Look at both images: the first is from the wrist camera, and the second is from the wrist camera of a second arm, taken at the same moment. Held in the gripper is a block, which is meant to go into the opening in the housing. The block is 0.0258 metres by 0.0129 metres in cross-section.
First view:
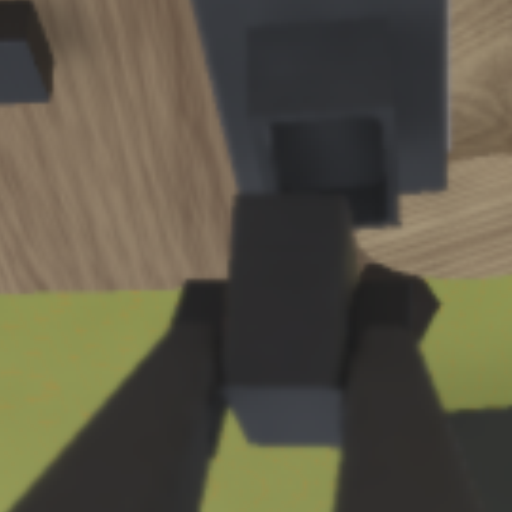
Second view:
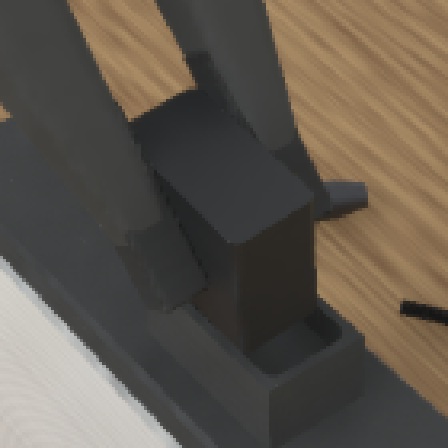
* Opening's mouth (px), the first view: [329, 176]
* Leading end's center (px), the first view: [299, 237]
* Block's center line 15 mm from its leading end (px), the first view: [293, 359]
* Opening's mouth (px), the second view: [251, 302]
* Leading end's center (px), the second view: [225, 272]
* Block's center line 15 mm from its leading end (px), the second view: [217, 199]
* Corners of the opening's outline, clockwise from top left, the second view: [157, 271], [233, 231], [349, 334], [270, 380]
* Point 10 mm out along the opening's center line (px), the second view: [249, 250]
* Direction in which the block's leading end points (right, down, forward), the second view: [0.06, 0.66, 0.75]
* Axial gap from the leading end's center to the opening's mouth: 8.1 mm
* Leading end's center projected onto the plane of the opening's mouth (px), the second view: [227, 314]
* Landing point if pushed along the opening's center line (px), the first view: [296, 178]

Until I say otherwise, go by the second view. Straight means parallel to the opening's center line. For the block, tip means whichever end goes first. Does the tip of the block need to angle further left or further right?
Further left

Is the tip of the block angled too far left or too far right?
Too far right

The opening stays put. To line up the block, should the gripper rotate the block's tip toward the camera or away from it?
Rotate the tip 7° toward the camera.

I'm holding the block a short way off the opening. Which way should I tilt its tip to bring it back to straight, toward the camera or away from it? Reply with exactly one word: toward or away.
toward

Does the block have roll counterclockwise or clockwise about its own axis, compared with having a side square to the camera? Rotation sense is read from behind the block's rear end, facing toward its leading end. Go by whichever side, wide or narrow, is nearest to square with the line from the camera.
Counterclockwise

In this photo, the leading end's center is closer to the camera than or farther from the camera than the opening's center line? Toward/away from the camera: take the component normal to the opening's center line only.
Closer

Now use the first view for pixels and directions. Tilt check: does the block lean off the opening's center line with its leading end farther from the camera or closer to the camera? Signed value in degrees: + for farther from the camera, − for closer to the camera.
-5

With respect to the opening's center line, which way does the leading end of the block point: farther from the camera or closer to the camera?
Closer
